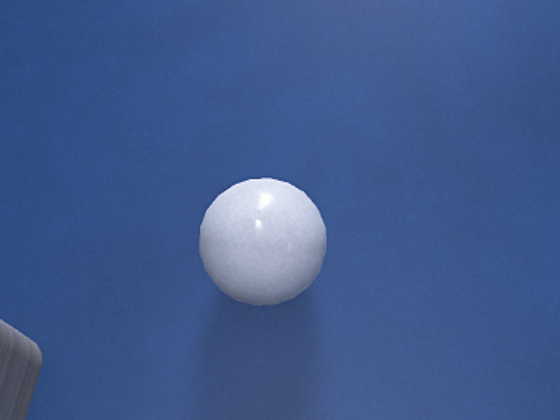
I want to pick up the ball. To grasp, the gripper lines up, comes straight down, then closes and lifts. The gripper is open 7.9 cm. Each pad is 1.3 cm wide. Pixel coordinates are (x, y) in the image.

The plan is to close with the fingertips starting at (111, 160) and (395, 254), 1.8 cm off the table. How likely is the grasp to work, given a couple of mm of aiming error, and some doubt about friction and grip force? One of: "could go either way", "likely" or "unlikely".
likely
